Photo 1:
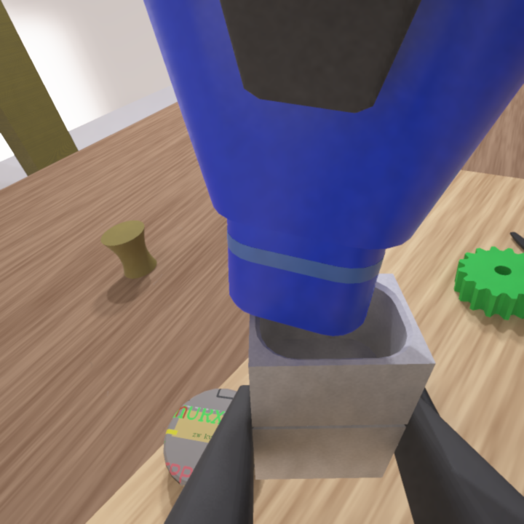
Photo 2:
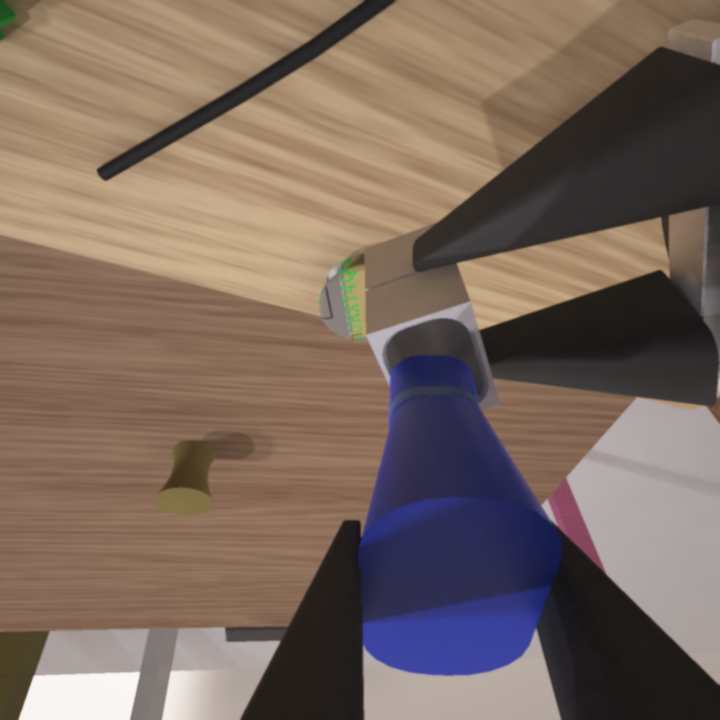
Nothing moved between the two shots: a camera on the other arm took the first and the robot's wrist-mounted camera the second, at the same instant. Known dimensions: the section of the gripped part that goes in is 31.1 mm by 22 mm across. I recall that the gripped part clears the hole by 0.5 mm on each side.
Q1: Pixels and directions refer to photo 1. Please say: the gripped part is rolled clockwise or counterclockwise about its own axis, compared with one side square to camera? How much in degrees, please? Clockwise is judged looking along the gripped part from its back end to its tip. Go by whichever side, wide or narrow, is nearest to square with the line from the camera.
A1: 10° clockwise

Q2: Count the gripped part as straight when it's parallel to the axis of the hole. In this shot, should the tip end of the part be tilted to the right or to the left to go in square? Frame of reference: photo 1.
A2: It should be tilted to the right.

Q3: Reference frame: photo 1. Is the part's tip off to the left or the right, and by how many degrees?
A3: The left, 3°

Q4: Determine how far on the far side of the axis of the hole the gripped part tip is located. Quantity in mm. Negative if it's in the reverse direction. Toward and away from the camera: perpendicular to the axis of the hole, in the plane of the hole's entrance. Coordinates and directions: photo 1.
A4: 3.2

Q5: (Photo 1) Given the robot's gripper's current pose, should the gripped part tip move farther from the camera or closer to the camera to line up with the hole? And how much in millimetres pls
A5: 3.2 mm closer

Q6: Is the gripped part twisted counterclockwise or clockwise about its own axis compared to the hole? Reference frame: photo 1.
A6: Clockwise

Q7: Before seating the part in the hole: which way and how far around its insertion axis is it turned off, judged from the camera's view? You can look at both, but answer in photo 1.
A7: clockwise 20°

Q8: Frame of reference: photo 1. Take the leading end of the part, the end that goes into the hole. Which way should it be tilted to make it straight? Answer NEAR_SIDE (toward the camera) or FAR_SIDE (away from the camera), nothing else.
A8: FAR_SIDE
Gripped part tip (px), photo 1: (298, 294)
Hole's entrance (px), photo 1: (330, 313)
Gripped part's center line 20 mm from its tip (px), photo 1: (308, 218)
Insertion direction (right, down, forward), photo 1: [0.02, 0.79, 0.61]
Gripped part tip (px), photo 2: (428, 398)
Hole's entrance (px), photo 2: (436, 371)
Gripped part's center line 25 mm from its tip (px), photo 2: (435, 465)
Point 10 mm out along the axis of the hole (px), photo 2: (441, 395)
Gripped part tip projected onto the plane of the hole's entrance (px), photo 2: (427, 394)
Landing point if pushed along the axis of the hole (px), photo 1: (298, 300)

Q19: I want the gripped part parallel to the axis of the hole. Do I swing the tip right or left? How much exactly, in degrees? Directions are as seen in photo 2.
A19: 2° left

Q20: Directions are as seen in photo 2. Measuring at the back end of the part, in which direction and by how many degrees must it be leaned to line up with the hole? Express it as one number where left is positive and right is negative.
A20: -2°

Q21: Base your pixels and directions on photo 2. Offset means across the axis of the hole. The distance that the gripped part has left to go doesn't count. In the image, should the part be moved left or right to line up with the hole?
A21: Right

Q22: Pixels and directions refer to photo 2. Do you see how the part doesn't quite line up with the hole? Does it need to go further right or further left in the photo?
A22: It needs to go further right.

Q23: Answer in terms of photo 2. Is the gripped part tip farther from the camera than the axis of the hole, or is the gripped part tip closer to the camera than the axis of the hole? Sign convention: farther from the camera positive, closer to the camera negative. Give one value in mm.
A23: 7.5

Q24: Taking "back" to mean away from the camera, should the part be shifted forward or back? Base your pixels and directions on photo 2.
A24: forward
